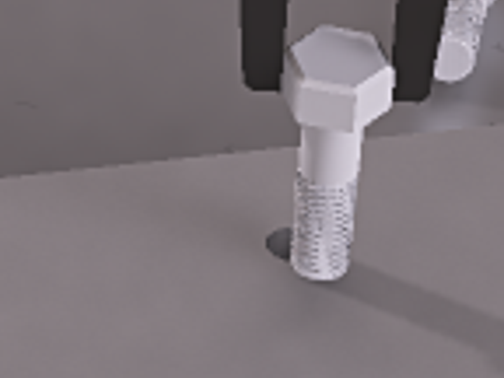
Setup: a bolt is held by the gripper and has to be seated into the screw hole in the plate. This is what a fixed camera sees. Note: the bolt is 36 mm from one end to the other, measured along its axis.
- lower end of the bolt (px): (319, 261)
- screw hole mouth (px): (297, 244)
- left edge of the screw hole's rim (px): (265, 242)
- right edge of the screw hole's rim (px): (330, 247)
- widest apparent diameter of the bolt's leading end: 58 px
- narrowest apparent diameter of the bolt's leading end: 39 px
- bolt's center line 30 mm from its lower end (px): (336, 89)
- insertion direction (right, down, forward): [-0.02, 0.87, 0.50]
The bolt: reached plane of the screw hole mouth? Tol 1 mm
yes
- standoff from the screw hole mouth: 0.8 mm
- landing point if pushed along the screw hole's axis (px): (318, 266)
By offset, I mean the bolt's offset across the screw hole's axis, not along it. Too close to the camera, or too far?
Too close.
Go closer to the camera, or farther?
Farther.
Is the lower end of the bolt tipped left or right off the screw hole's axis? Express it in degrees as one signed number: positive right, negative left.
-1
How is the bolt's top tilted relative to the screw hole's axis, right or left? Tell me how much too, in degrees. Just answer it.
right, 1°
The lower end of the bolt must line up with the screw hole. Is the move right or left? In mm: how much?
left, 3.0 mm
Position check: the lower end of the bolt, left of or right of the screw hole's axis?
right
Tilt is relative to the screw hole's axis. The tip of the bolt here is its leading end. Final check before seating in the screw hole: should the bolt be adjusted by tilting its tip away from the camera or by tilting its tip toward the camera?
It should be adjusted by tilting its tip 10° toward the camera.
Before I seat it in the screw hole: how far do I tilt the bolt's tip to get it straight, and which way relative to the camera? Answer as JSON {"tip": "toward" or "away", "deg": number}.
{"tip": "toward", "deg": 10}
